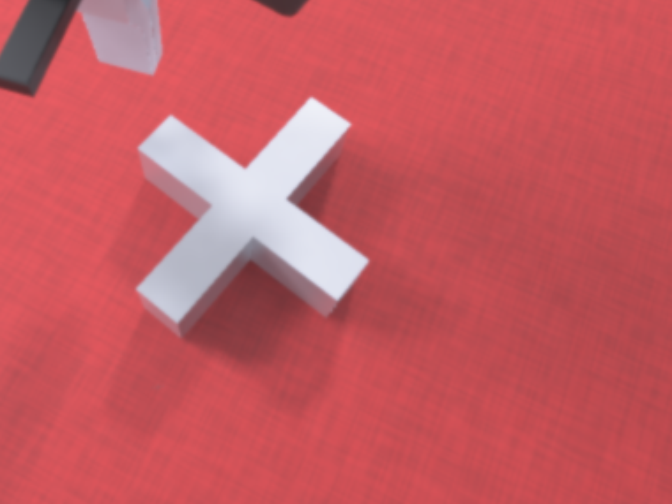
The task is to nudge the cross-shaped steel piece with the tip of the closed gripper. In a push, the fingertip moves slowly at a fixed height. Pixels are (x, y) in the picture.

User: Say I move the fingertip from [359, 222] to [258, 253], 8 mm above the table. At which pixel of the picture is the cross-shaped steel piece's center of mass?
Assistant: [247, 215]

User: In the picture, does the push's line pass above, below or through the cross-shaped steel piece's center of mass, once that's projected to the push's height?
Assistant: Below it

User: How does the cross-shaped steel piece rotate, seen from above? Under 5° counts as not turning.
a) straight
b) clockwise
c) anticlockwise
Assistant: b
